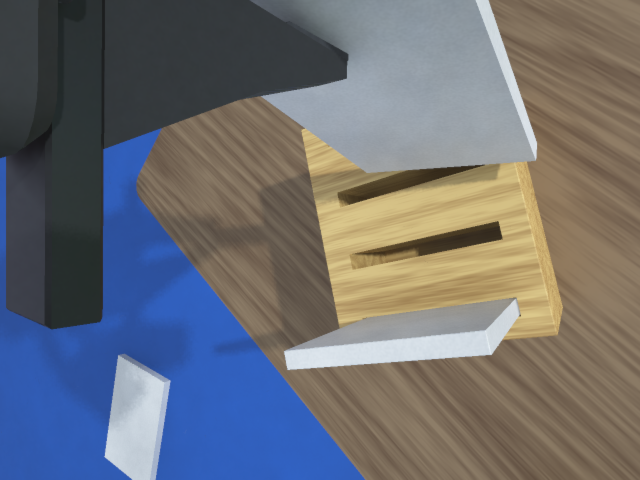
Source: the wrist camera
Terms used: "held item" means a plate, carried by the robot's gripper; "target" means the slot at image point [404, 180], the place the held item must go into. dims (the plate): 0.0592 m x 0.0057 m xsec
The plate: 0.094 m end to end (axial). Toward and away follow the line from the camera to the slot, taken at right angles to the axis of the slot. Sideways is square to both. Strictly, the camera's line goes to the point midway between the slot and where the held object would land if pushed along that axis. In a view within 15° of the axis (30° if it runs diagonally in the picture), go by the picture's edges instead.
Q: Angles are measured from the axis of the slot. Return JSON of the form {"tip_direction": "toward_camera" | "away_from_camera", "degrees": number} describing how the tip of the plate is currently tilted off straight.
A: {"tip_direction": "toward_camera", "degrees": 8}
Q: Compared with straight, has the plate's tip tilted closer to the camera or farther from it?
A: Closer to the camera.
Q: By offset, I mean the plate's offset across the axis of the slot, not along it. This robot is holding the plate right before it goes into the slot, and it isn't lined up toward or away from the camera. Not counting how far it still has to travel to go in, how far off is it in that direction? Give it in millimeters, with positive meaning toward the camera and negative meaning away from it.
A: +13.8 mm
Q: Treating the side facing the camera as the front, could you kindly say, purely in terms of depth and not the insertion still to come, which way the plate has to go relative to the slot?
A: Toward the back
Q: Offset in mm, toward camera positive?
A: 13.8 mm
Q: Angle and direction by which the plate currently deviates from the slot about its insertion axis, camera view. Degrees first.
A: 14° clockwise
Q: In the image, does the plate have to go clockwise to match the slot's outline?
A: No.
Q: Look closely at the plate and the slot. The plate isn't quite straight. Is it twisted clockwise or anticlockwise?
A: clockwise
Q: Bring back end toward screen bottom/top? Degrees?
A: Toward screen bottom, 10°
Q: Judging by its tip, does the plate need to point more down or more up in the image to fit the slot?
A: up
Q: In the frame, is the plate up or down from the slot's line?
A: It's up from the line in the frame.
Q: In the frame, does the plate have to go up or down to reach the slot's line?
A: It has to go down in the frame.
